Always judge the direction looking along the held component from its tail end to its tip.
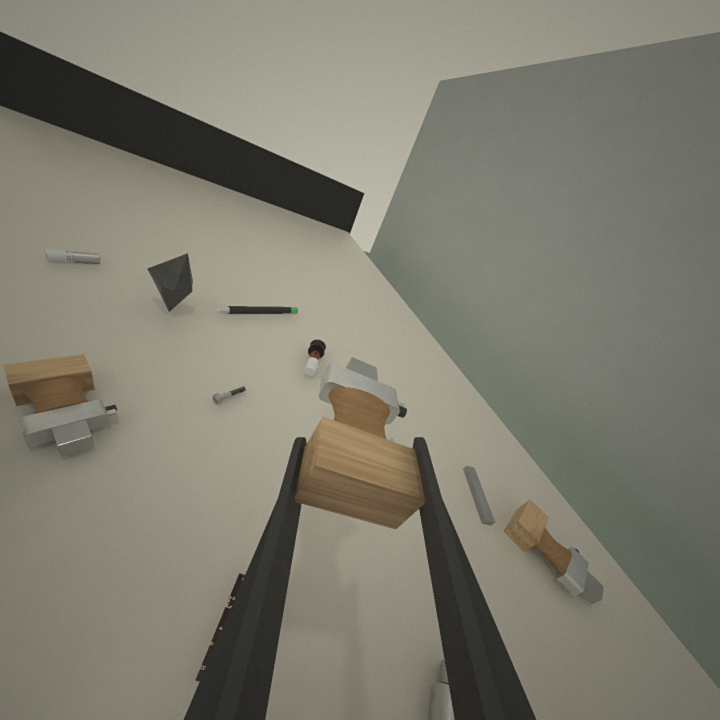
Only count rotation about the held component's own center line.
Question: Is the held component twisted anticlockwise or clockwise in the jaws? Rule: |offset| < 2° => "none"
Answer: Clockwise
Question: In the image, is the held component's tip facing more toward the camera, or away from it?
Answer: Away
